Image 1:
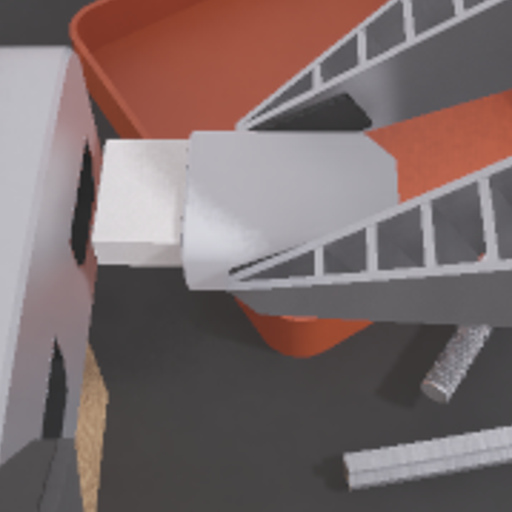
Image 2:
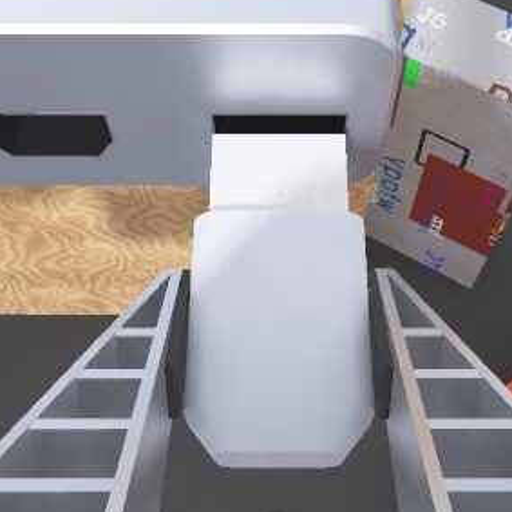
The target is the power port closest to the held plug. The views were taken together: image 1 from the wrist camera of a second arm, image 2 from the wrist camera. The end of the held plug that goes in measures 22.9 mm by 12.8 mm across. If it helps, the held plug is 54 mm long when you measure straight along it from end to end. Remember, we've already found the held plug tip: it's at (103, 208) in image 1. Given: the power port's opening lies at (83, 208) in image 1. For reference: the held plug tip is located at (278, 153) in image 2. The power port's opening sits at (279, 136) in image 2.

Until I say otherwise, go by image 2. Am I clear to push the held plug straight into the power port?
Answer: Yes. It's lined up and straight, so slide it straight in.
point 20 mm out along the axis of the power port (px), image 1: (190, 209)
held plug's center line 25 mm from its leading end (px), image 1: (238, 210)
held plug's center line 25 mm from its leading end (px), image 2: (278, 280)
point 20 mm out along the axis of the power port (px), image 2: (279, 233)
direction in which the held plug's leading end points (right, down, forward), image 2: [0.00, -0.88, 0.48]
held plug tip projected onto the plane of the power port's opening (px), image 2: (279, 136)
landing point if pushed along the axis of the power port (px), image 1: (83, 208)
